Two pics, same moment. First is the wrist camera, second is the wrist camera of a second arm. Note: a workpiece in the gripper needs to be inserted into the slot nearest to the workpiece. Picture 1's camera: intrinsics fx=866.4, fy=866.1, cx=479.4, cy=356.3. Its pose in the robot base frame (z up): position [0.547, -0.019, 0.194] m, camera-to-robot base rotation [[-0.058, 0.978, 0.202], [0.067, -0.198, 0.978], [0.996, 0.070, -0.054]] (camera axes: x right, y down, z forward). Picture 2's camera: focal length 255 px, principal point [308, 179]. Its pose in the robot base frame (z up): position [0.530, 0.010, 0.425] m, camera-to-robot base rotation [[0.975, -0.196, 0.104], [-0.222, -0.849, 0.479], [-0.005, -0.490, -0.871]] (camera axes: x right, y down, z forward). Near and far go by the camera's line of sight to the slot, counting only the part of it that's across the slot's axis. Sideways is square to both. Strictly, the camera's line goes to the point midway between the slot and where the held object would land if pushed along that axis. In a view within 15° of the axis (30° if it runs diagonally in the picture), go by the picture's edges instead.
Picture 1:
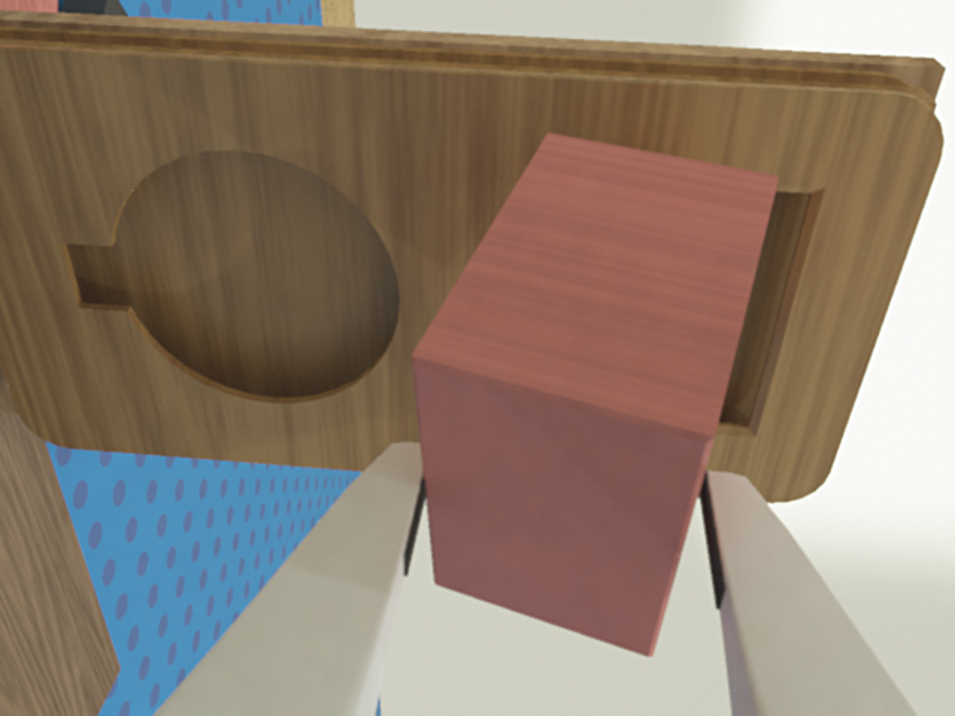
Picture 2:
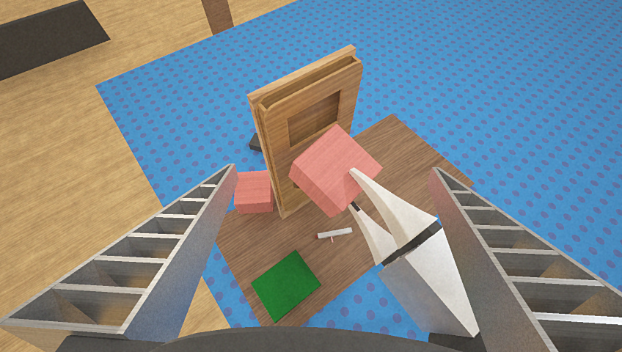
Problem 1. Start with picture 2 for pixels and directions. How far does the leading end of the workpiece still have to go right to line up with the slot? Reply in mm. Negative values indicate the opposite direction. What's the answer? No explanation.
24
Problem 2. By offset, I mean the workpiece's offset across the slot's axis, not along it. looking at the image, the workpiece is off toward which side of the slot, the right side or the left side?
the left side
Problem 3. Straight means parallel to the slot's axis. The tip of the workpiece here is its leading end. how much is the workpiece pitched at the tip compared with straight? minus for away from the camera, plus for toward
+19°
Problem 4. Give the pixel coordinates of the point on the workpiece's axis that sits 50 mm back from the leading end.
[346, 185]
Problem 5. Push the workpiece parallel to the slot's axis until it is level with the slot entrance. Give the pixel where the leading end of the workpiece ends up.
[300, 138]
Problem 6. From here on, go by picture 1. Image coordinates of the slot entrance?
[679, 317]
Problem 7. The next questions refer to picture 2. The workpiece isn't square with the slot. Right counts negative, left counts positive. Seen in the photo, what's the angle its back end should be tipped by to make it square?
2°
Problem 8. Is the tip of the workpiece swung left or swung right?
It's swung left.
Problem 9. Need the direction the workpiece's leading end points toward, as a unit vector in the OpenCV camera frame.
[-0.71, -0.70, 0.09]
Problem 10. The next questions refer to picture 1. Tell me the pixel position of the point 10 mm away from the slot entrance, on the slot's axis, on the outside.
[683, 341]
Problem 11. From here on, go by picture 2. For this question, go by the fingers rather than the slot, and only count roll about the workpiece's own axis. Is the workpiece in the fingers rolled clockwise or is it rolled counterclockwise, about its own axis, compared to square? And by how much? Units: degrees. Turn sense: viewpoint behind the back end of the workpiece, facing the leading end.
Counterclockwise, 2°
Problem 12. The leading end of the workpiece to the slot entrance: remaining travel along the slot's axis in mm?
19 mm
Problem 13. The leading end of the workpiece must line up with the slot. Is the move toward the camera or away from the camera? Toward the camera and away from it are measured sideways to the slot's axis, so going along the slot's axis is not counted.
Toward
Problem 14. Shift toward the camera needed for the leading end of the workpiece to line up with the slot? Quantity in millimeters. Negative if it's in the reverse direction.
2
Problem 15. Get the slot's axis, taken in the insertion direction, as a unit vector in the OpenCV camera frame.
[-0.59, -0.70, 0.40]
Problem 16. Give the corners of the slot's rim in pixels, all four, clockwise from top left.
[287, 119], [342, 89], [337, 122], [291, 149]
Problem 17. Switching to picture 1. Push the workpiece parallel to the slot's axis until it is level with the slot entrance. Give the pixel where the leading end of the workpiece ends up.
[634, 236]
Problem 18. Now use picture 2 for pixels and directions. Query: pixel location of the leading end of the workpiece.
[311, 150]
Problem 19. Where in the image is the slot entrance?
[315, 121]
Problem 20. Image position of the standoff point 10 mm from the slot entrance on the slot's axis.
[321, 127]
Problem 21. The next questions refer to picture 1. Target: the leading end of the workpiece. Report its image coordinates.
[640, 280]
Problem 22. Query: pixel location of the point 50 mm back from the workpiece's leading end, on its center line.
[568, 466]
